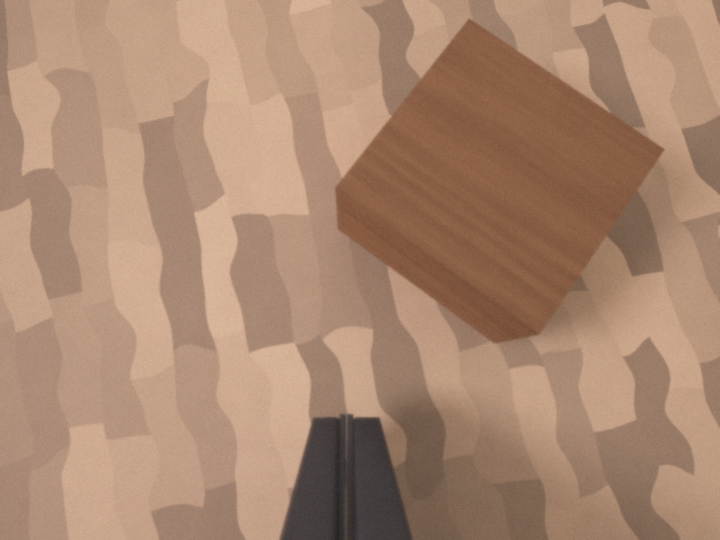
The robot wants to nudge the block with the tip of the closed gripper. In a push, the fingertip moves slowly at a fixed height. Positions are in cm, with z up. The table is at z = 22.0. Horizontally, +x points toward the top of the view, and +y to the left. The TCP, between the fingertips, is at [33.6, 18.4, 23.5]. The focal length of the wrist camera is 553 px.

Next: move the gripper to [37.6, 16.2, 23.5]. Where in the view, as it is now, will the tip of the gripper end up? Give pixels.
[446, 253]

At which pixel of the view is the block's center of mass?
[482, 193]

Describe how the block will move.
It slides along with almost no turn.

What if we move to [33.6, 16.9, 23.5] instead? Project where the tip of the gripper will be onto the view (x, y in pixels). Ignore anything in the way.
[417, 437]

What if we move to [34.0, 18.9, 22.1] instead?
[325, 416]

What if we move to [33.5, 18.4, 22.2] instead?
[346, 434]
